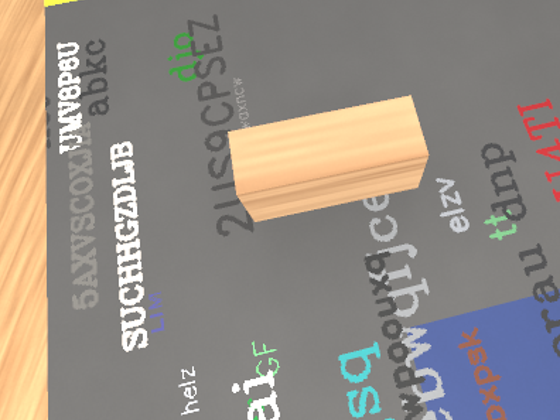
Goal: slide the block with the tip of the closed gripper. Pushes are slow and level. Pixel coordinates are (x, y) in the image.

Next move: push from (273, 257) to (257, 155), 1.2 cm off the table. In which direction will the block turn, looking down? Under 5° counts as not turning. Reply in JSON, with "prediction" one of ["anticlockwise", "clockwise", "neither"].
{"prediction": "clockwise"}
